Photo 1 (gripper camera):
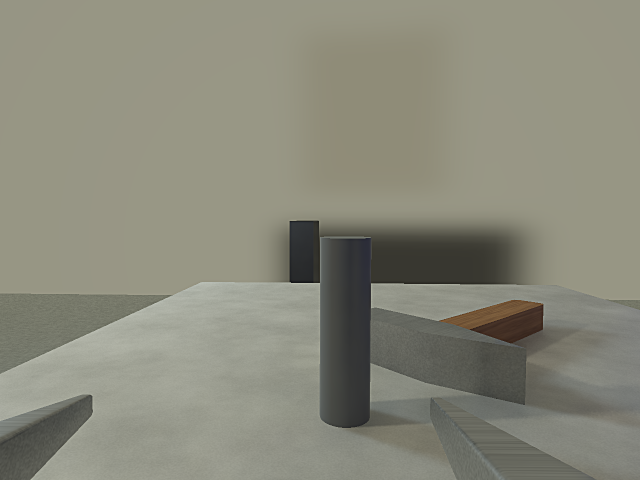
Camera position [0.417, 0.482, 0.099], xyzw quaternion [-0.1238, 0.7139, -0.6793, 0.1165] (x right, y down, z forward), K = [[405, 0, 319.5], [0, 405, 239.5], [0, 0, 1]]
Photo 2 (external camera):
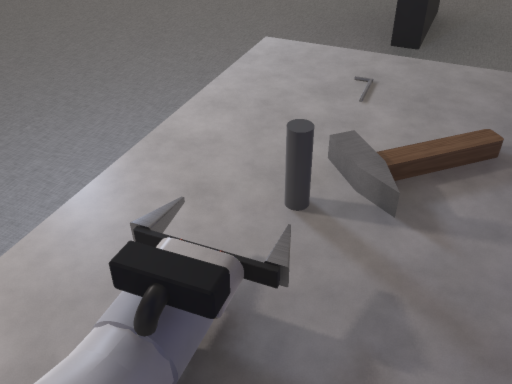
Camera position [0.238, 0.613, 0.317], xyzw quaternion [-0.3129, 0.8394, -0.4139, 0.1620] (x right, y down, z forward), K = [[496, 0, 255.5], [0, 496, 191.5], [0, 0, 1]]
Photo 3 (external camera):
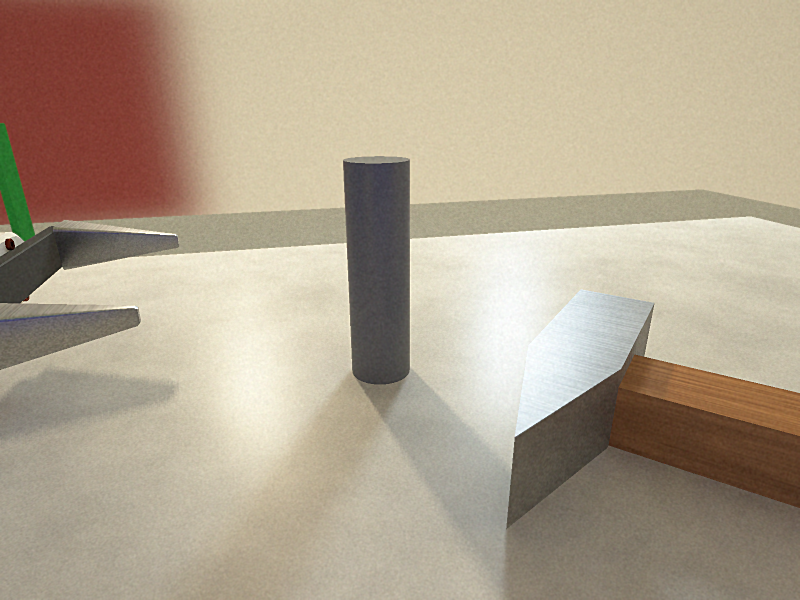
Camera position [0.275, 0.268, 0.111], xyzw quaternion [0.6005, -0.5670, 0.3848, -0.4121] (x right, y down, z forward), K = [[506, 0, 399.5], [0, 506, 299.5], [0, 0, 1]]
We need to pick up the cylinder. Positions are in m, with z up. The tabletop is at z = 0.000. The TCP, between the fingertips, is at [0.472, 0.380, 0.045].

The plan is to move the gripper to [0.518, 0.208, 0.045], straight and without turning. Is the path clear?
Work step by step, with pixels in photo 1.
Path of the gripper's tip: [260, 405] to [315, 293]
Height above the table: 0.045 m to 0.045 m
After 0.129 m, the body of the gripper hits the cylinder at [346, 316].
Answer: No
